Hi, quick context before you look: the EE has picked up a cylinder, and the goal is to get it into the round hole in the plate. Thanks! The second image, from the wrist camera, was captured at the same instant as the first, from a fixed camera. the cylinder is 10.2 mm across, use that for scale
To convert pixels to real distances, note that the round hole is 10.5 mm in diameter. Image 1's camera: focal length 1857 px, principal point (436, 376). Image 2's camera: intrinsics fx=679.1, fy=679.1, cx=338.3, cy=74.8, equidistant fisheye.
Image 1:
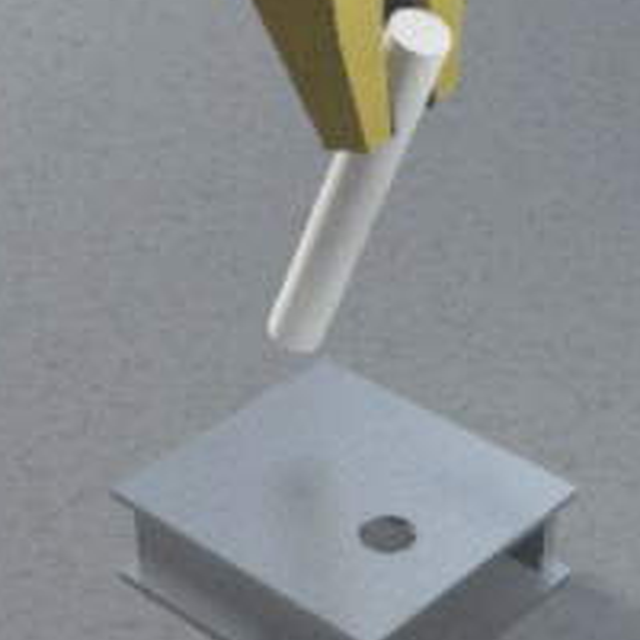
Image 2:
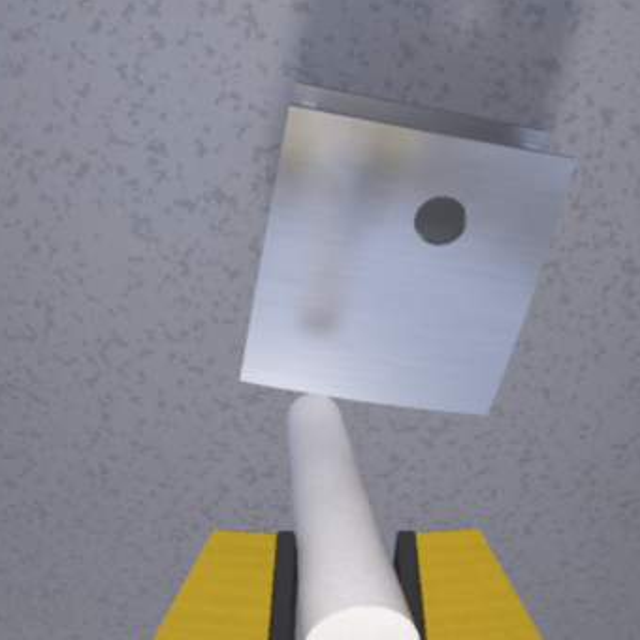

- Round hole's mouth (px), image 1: (388, 534)
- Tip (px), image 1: (295, 331)
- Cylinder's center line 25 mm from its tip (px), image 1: (331, 244)
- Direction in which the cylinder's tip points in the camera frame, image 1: [-0.31, 0.60, 0.74]
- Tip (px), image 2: (313, 418)
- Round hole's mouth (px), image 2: (440, 221)
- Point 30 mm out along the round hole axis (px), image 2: (467, 298)
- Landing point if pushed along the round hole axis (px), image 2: (316, 367)
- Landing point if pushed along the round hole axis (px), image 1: (297, 406)
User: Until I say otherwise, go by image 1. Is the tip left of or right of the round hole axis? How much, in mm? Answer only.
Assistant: 16.1 mm left
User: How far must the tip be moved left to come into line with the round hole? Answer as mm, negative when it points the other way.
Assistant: -16.1
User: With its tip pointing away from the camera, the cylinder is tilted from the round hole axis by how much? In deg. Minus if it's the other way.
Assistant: 17
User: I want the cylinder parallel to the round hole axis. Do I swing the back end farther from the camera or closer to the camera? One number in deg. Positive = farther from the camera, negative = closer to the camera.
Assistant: 17
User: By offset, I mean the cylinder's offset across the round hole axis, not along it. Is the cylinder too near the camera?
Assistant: No
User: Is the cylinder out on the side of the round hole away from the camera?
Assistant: Yes
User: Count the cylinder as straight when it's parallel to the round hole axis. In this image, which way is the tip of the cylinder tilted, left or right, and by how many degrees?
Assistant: Left, 17 degrees
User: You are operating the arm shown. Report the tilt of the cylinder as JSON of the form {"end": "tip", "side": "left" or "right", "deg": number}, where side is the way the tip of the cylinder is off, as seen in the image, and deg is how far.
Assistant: {"end": "tip", "side": "left", "deg": 17}
